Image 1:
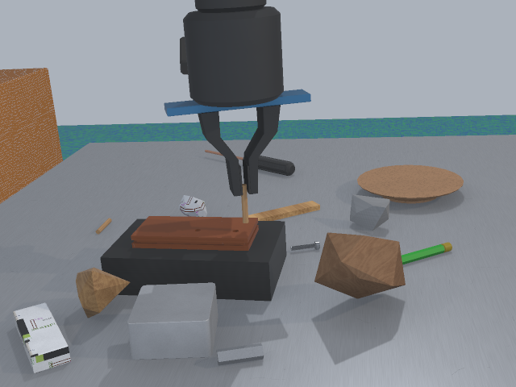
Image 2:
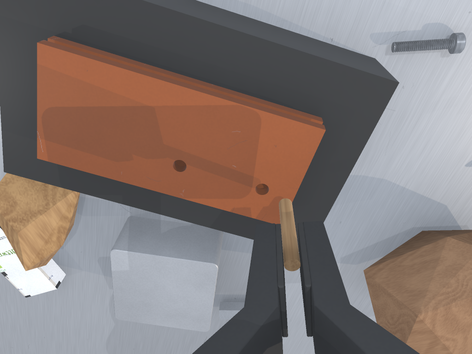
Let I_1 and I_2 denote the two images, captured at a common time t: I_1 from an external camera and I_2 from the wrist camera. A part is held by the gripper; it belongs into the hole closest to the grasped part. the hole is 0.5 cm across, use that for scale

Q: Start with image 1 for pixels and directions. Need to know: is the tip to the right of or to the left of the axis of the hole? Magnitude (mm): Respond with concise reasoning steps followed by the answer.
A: Tip at (245, 222), hole at (235, 230)
Gap along the axis ≈ 6.9 mm
Pushed straight in, it lands at (246, 230)
Its miss has a component of 10.6 px right
Scale that way ≈ 1.26 px/mm
Offset = 10.6 / 1.26 = 8.4 mm
Answer: 8.4 mm right
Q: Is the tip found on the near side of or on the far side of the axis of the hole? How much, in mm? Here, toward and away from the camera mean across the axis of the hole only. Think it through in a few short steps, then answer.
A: Image 1: tip at (245, 222), hole at (235, 230)
Image 2: tip at (285, 203), hole at (262, 189)
Let g be the gap along the axis, d the offset away from image 1's camera, and s the offset to the right in image 1
s ≈ 8.4 mm
In image 1 it looks 6.1 mm out along the axis: 0.92 g + 0.38 d = 6.1
In image 2 it looks 5.0 mm out along the axis: 0.55 g - 0.83 d + 0.06 s = 5.0
Solving: g = 7.0 mm, d = -0.8 mm
Answer: 0.8 mm to the near side
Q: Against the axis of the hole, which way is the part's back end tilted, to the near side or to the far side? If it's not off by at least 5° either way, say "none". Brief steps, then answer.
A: If it were straight, the part would be seen about 68° from end-on
It's seen about 70° from end-on
Its back end leans 70 - 68 = 2° to the far side, so its tip points to the near side
Answer: none
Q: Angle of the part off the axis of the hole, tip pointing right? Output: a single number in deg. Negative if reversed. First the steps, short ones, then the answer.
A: Tip at (245, 222)
30 mm back along its center line: (243, 185)
If it were straight, that would be at (243, 186)
The difference has a component of 0.5 px right
At about 1.29 px/mm, that's 0.5 / 1.29 = 0.4 mm
Its back end leans asin(0.4 / 30) = 1° that way, so its tip points left
Answer: -1
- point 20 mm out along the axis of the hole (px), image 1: (233, 207)
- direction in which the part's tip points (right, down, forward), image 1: [0.05, 0.95, 0.29]
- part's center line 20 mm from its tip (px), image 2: (289, 240)
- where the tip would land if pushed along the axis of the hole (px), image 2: (284, 192)
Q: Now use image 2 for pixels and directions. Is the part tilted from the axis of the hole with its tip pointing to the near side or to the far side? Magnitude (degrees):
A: 2° to the far side
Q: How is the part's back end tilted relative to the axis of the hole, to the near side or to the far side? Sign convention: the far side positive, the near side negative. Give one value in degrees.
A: -2
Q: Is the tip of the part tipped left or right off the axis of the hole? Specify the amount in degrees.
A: 1° left
